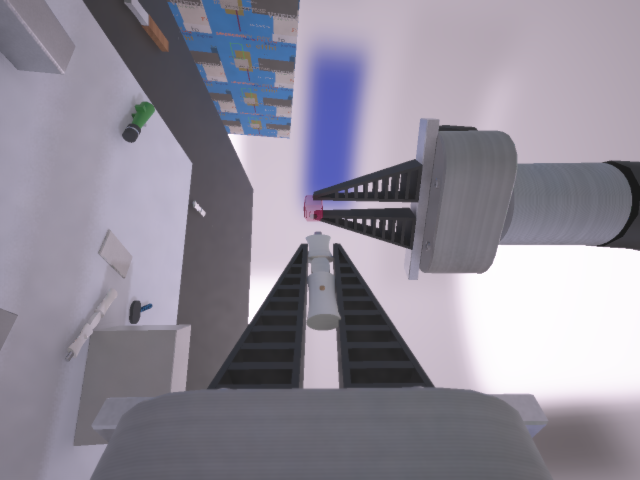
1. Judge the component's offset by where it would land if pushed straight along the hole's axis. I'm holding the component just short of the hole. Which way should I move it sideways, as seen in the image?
Left.

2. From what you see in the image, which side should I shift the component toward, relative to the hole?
The left

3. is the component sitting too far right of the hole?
yes
